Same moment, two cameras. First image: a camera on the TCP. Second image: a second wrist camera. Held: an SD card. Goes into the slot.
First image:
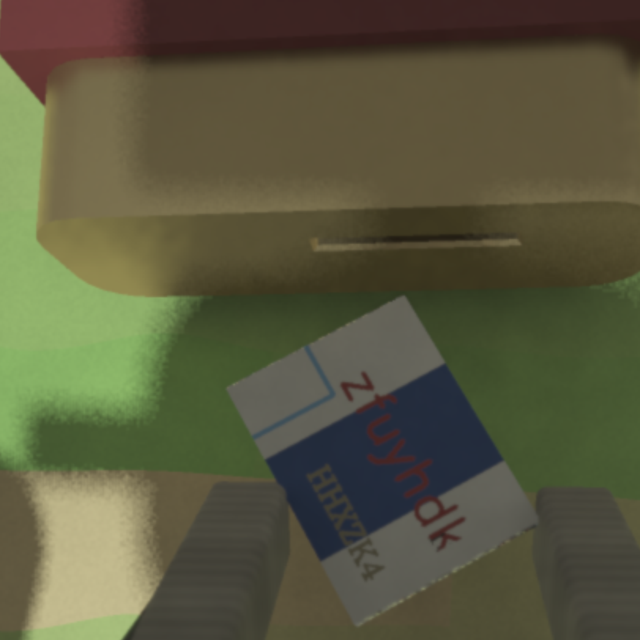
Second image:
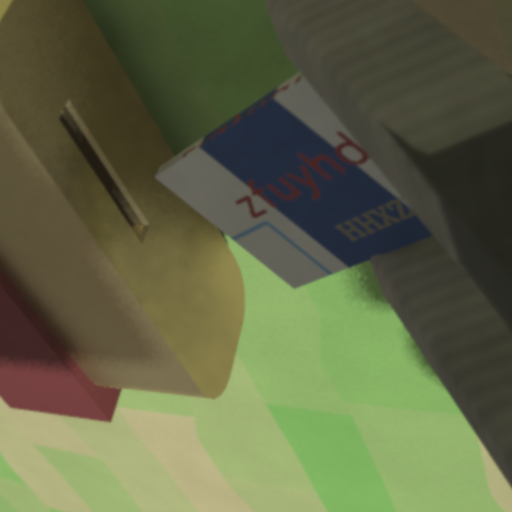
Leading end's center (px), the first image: (316, 343)
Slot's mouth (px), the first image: (415, 241)
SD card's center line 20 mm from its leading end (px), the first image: (397, 484)
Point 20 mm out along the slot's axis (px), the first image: (414, 402)
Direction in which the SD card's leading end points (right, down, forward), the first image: [-0.49, -0.85, 0.20]
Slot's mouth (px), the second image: (106, 174)
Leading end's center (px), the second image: (225, 227)
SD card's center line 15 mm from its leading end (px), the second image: (304, 187)
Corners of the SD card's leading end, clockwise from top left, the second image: (159, 166), (297, 277), (293, 289), (153, 177)
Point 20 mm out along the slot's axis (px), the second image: (247, 164)
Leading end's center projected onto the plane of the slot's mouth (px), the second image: (143, 229)
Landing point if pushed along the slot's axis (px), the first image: (318, 245)
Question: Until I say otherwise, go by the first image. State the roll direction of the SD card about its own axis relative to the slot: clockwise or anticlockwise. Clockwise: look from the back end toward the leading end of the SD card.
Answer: Clockwise
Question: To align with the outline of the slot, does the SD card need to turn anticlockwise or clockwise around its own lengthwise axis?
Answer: Anticlockwise
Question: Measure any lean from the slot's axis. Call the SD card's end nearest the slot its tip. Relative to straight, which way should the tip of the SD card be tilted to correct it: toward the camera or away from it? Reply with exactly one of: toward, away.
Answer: toward
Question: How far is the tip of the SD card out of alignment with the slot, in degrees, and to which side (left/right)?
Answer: 29 degrees, left
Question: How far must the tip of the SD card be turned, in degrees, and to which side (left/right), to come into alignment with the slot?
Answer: 29 degrees, right
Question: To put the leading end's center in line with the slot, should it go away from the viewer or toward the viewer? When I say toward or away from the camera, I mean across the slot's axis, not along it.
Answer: Toward
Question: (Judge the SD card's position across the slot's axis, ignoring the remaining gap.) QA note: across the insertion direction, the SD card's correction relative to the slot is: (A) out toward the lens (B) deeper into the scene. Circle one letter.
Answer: A
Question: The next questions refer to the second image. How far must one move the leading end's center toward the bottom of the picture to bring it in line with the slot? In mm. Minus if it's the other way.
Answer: -7.9
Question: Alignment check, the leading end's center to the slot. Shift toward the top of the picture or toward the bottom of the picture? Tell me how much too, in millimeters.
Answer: 7.9 mm up
